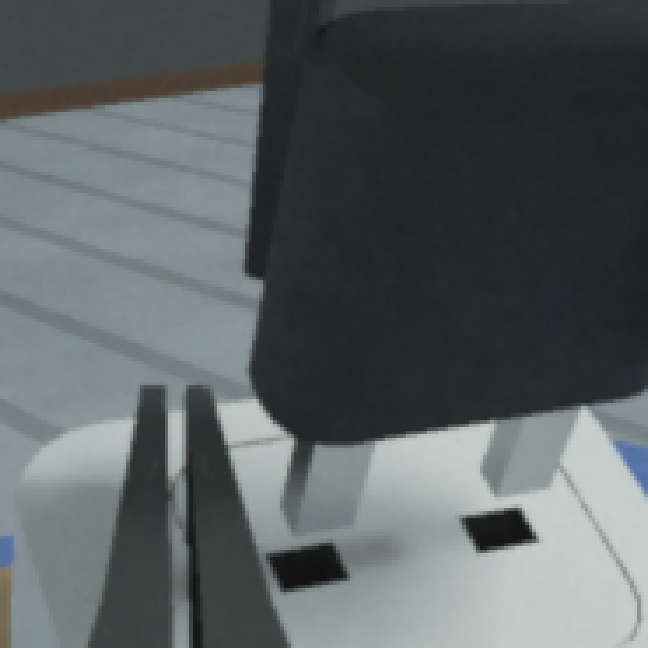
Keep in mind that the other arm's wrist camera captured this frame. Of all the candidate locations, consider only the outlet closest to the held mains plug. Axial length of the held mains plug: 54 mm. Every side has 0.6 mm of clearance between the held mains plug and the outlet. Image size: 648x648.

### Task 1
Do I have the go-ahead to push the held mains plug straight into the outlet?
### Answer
Yes. It's lined up and straight, so guide it straight in.
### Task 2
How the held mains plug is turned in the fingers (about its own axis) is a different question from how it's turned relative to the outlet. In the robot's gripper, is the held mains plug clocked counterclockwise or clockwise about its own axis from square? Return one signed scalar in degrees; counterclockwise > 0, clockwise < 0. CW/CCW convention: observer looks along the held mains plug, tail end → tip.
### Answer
31
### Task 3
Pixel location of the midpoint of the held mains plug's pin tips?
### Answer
[416, 500]
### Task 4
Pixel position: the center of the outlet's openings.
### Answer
[405, 547]
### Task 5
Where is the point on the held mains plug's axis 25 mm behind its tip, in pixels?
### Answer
[474, 317]
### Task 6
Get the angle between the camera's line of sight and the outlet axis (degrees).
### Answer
42
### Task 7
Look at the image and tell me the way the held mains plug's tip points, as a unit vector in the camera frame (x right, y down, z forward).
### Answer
[-0.16, 0.69, 0.70]
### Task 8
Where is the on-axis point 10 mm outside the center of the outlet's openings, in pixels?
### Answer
[425, 483]
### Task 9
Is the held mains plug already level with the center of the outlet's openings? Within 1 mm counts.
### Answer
No
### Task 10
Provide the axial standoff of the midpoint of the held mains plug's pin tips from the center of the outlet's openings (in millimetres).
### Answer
8
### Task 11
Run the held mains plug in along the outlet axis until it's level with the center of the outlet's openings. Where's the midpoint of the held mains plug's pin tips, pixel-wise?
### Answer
[401, 549]
